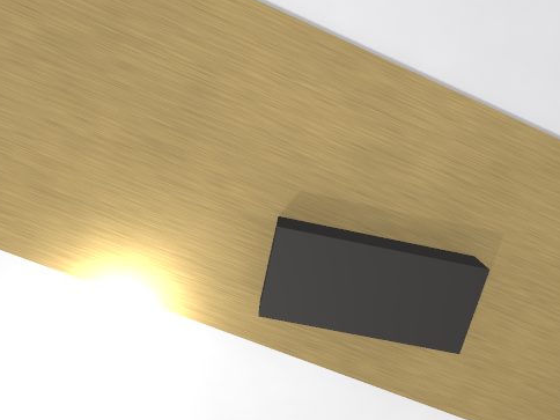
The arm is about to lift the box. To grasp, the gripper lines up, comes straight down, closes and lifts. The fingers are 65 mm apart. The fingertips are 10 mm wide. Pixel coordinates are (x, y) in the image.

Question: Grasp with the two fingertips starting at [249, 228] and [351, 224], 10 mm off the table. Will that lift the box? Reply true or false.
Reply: false
